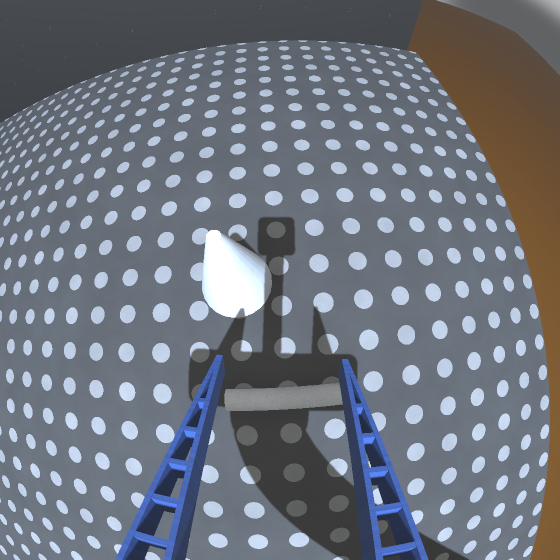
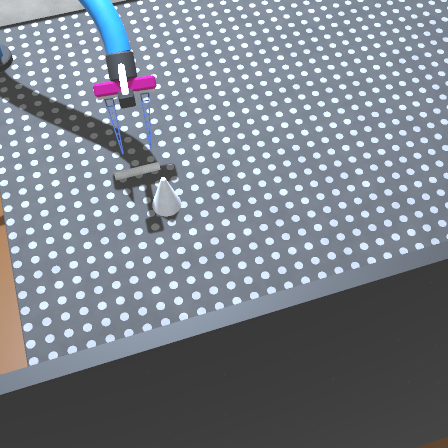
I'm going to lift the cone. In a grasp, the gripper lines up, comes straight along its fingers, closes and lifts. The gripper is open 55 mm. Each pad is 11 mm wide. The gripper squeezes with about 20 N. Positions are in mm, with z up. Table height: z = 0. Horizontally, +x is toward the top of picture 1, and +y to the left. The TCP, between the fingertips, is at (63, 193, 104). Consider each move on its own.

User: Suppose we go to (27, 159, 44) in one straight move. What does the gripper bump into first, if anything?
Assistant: Nothing

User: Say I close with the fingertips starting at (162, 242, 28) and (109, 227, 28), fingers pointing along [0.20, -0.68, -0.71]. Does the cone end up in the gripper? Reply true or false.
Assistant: true

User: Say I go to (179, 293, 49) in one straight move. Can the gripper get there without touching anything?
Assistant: No
